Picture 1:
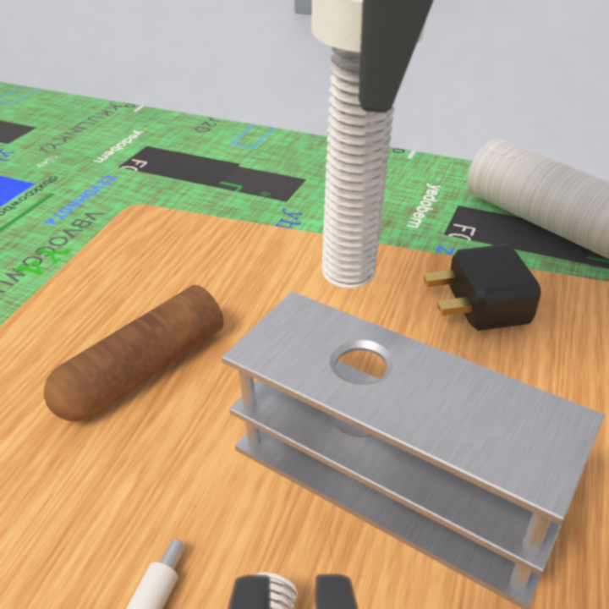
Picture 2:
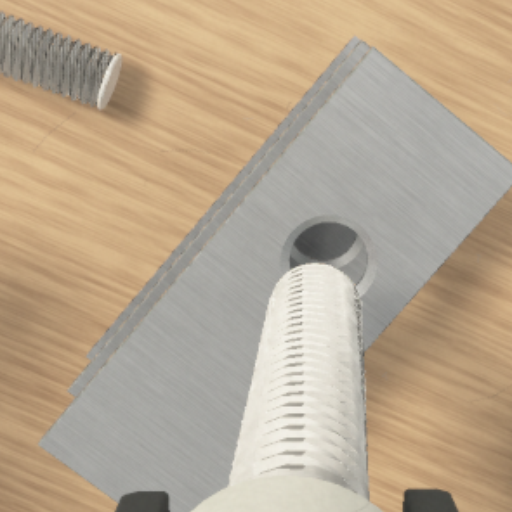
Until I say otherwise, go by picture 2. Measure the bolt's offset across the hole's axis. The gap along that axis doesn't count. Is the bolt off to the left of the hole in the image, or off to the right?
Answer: It's off to the left.
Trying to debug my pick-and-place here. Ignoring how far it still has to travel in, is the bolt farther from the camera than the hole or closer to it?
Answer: Closer
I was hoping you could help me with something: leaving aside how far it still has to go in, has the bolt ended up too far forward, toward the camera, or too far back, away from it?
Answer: forward
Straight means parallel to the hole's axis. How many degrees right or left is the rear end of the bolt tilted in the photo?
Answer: 4° left.
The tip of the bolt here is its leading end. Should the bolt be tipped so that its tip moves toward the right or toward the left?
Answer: Its tip should move toward the left.
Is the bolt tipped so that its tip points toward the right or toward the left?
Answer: Its tip points toward the right.
